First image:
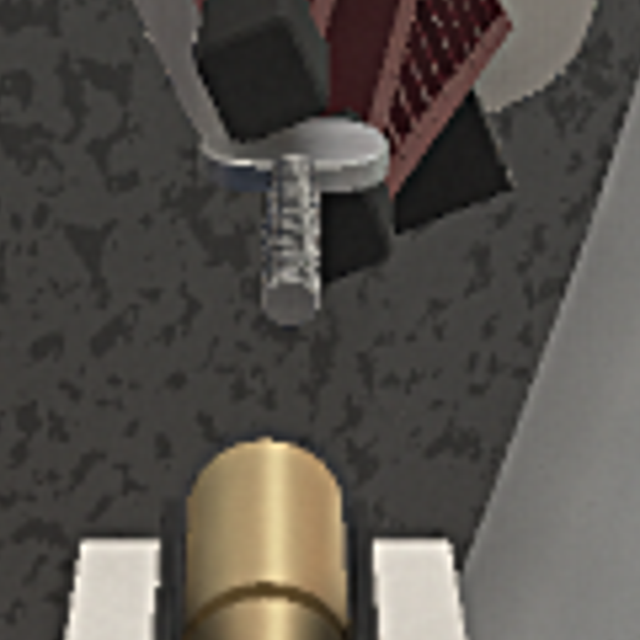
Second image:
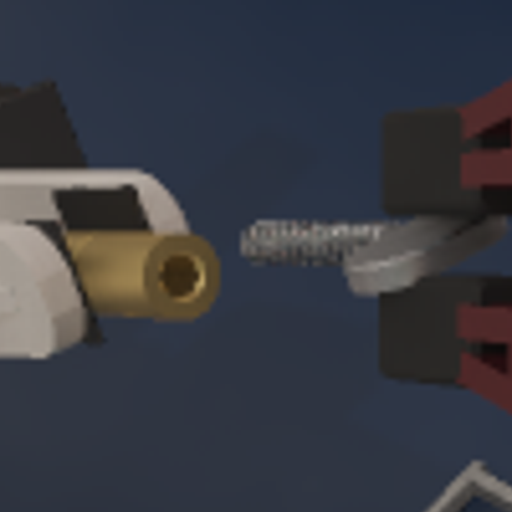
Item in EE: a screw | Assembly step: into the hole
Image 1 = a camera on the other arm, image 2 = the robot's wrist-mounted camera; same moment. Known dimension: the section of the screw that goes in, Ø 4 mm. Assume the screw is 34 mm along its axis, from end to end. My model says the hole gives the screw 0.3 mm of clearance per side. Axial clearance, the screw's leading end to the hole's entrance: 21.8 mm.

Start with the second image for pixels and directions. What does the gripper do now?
Move the screw 3.5 mm down in the image and 3.4 mm away from the camera. Then push it straight in.
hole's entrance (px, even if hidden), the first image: x=265, y=509
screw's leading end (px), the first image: x=289, y=302
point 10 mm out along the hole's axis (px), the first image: x=265, y=438
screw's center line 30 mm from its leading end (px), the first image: x=294, y=149
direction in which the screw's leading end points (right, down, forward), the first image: [-0.02, 0.46, -0.89]
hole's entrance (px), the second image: x=182, y=276
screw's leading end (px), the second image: x=258, y=243
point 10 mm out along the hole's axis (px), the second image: x=228, y=278
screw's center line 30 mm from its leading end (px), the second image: x=433, y=245
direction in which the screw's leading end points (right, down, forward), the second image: [-0.28, -0.03, 0.96]
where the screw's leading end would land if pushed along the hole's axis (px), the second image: x=154, y=242
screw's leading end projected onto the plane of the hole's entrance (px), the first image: x=292, y=442
